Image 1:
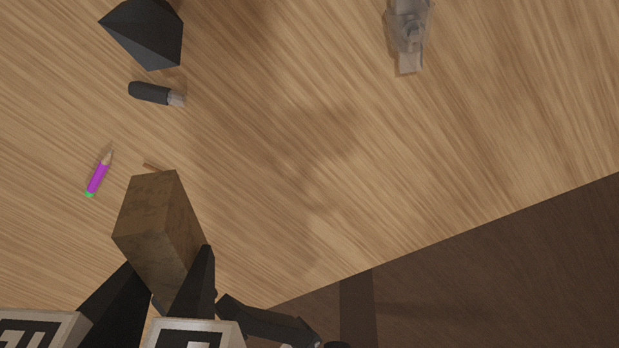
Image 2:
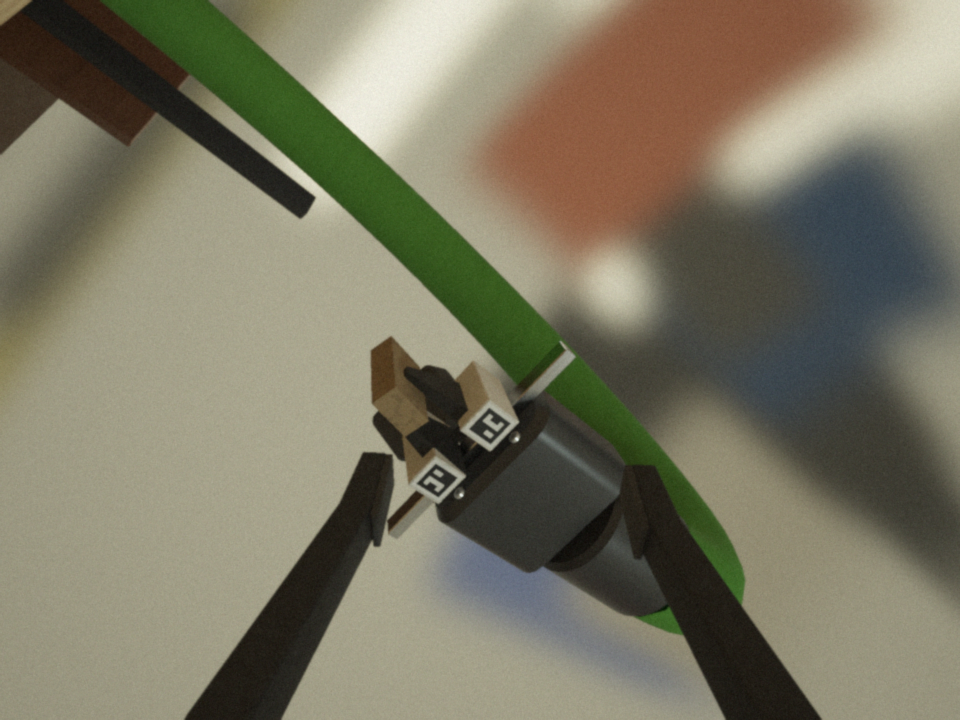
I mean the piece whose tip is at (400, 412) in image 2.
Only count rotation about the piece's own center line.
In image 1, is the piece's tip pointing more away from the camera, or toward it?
away

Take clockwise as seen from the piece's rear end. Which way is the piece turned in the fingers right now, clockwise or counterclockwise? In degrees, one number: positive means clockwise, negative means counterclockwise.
-12.2
